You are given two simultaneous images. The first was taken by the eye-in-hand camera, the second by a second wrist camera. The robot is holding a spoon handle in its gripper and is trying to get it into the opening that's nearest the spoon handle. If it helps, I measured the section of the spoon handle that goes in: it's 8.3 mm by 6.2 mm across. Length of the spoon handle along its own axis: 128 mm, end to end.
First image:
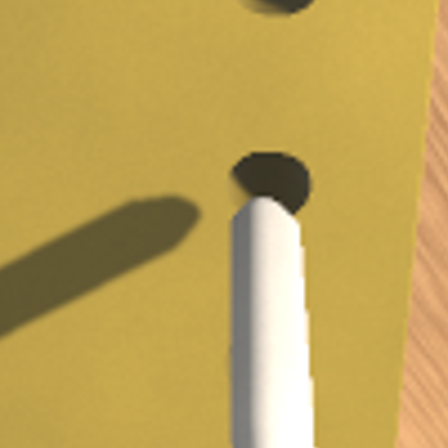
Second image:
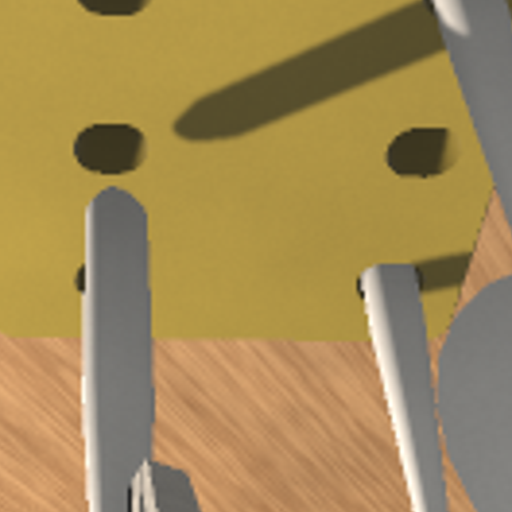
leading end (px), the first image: (264, 213)
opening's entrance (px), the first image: (268, 186)
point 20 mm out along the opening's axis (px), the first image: (272, 247)
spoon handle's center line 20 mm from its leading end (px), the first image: (268, 309)
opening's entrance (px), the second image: (111, 149)
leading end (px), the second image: (116, 200)
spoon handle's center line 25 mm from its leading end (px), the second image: (117, 306)
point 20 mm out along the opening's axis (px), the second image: (111, 246)
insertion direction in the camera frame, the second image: [0.00, -0.82, 0.57]
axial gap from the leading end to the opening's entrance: 10.5 mm
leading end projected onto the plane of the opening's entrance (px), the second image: (116, 151)
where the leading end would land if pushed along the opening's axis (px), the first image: (262, 182)

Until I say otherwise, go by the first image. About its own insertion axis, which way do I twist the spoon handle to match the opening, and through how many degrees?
Counterclockwise, through 23 degrees.

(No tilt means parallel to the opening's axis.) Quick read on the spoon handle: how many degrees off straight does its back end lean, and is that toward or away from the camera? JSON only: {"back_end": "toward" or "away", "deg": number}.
{"back_end": "away", "deg": 10}

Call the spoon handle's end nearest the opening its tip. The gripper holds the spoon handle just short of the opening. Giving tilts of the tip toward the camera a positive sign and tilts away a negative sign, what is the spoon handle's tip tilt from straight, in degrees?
+10°

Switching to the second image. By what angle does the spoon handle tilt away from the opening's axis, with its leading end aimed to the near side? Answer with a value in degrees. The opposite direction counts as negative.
-10

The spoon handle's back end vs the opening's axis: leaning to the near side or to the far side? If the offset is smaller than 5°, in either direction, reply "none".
near side
